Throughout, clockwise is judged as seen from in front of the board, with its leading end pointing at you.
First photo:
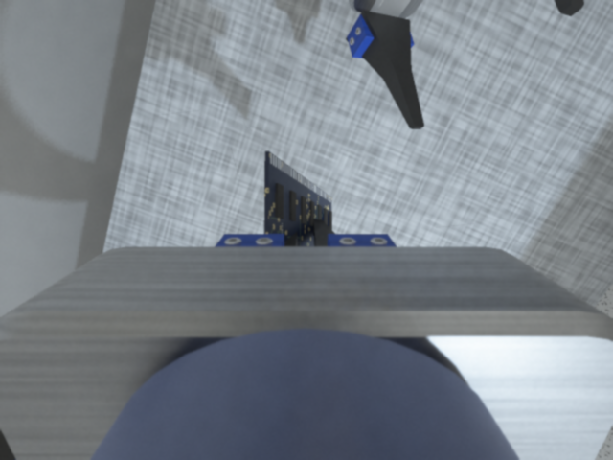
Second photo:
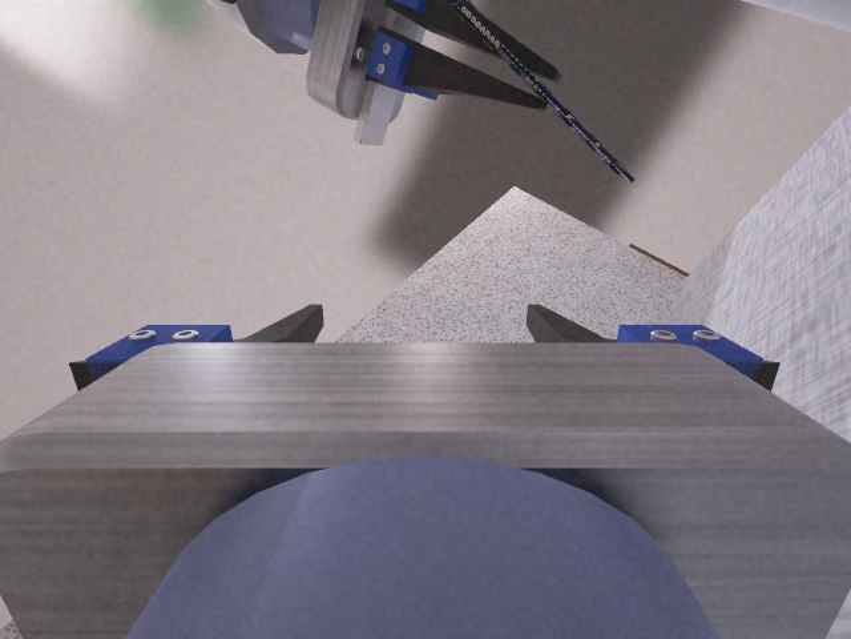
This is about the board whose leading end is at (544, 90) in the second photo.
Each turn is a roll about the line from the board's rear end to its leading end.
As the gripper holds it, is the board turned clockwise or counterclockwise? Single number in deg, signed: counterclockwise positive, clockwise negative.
-17
